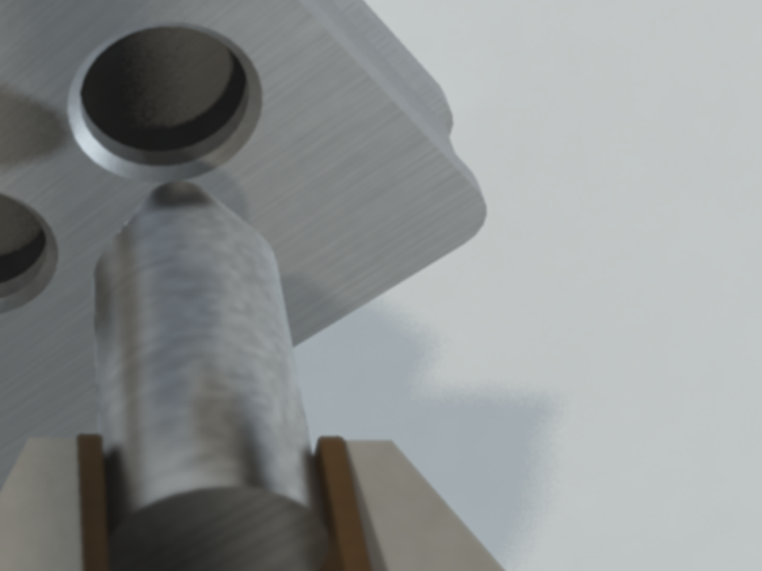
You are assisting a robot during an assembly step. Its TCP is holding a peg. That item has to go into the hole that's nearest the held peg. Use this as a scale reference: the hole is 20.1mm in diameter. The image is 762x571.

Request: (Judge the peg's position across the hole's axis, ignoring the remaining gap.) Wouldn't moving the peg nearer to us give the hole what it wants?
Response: Yes

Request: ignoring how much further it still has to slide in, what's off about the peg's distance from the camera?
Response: it's too far

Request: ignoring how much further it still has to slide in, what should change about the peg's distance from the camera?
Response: make it closer
